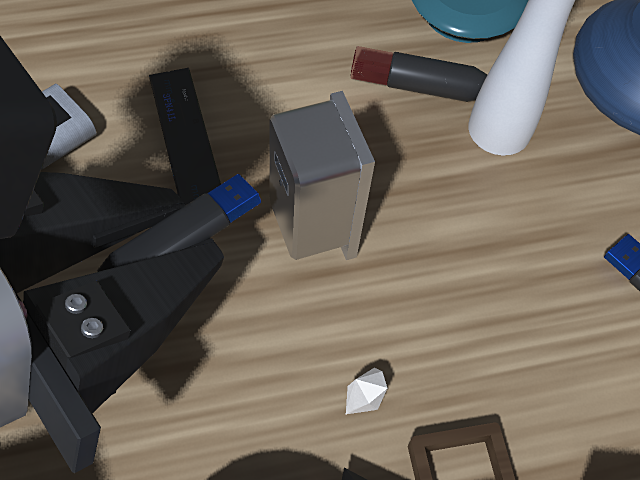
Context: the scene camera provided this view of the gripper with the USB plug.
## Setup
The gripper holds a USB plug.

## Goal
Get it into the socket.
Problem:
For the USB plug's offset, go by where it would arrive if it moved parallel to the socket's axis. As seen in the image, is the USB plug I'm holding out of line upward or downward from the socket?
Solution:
downward
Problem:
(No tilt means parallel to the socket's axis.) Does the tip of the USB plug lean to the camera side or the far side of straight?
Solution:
It leans to the far side, by 5.3°.
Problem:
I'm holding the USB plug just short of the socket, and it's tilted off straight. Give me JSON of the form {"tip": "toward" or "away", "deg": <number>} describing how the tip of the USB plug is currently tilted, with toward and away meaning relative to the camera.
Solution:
{"tip": "away", "deg": 5.3}
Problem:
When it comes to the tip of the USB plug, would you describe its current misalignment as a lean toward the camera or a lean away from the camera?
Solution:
Away
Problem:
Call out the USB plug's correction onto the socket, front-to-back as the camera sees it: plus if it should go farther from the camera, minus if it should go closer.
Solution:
-3.6 mm
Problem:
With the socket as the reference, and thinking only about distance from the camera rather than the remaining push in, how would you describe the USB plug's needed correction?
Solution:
Closer to the camera
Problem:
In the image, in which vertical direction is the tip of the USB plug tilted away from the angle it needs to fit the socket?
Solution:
Up
